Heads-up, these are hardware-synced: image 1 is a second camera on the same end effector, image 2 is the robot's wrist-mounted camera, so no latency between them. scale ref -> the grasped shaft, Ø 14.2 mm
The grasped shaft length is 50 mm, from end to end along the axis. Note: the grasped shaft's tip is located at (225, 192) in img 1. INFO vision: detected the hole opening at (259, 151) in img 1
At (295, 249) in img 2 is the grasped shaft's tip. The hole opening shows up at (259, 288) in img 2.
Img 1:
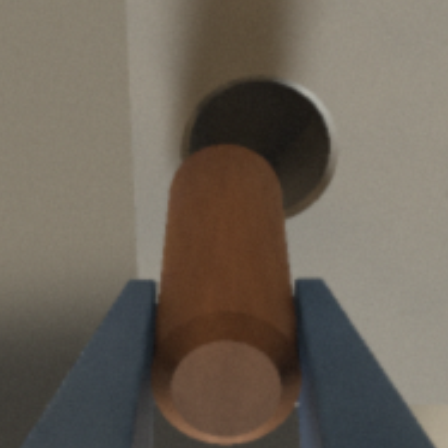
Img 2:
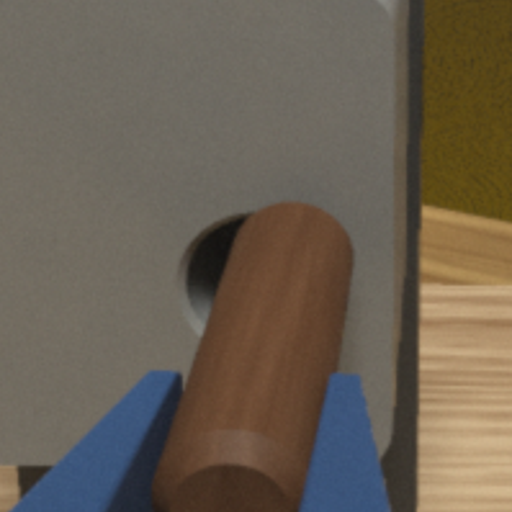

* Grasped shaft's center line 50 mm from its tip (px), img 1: (226, 389)
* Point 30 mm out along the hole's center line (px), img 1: (267, 255)
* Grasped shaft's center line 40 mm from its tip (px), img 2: (247, 445)
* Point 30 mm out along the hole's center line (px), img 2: (218, 424)
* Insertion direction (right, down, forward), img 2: [-0.02, -0.32, 0.95]
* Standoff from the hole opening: 0 mm
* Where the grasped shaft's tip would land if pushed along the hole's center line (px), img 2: (295, 248)
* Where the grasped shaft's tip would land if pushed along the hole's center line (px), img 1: (225, 191)
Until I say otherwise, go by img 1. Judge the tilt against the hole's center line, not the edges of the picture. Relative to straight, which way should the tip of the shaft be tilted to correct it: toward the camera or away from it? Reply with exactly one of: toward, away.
toward
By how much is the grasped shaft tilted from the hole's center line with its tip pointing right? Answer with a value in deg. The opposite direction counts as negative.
0
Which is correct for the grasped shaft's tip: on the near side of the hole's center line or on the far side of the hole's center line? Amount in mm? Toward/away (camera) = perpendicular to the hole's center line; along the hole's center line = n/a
Far side, 5 mm
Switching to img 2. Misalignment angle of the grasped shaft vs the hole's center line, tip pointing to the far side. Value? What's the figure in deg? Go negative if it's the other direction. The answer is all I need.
-1
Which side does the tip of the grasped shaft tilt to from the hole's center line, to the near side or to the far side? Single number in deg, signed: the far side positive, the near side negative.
-1
